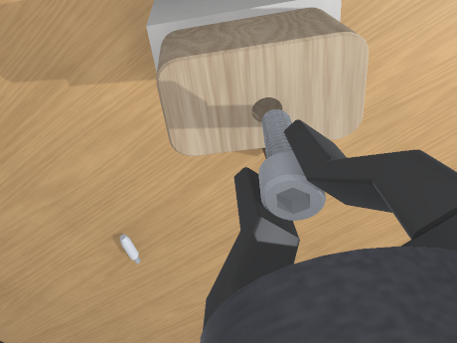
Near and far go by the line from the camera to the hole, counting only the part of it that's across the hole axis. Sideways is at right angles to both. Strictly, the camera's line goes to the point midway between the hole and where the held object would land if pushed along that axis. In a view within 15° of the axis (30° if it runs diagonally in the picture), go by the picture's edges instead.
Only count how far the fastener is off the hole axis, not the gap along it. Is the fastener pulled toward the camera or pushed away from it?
pushed
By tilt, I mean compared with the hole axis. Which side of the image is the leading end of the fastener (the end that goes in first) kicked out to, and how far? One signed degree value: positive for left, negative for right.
-7°
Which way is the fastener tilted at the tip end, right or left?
Right
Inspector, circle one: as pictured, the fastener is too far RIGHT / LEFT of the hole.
Right
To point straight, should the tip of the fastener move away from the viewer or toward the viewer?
toward
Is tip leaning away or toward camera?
away
